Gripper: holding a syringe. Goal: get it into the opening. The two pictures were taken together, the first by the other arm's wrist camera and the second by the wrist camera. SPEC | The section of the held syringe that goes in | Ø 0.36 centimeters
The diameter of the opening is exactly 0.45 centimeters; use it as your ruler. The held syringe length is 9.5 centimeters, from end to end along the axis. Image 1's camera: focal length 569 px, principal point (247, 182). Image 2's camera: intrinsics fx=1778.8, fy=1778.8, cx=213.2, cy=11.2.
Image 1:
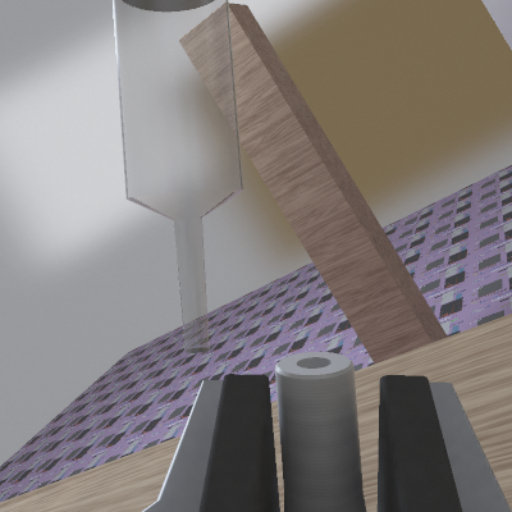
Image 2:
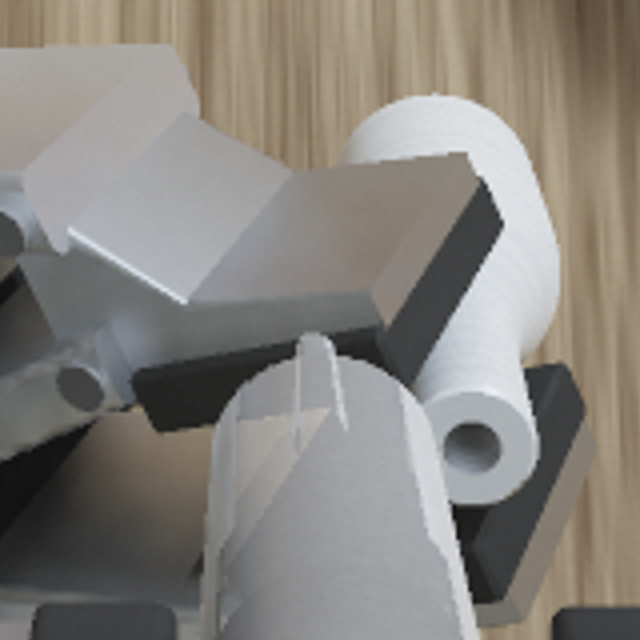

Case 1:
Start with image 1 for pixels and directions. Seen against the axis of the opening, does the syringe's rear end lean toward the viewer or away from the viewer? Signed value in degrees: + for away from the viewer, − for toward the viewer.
+3

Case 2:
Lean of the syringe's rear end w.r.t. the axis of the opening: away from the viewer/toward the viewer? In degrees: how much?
away, 3 deg

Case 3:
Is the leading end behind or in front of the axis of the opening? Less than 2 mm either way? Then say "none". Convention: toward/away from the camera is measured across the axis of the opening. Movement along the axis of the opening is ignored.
in front

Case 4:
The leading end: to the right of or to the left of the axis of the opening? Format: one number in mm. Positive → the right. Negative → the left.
-14.4
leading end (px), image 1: (197, 350)
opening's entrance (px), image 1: (313, 362)
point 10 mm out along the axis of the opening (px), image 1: (308, 286)
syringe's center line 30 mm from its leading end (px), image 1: (178, 105)
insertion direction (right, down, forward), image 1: [0.07, 1.00, 0.00]
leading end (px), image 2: (314, 351)
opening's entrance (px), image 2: (472, 448)
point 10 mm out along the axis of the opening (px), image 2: (481, 512)
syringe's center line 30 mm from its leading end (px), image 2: (330, 544)
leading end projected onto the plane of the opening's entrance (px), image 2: (315, 329)
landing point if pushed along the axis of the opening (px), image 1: (200, 385)

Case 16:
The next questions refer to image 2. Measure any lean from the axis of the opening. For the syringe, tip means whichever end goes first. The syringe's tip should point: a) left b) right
b

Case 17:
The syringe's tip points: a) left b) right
a
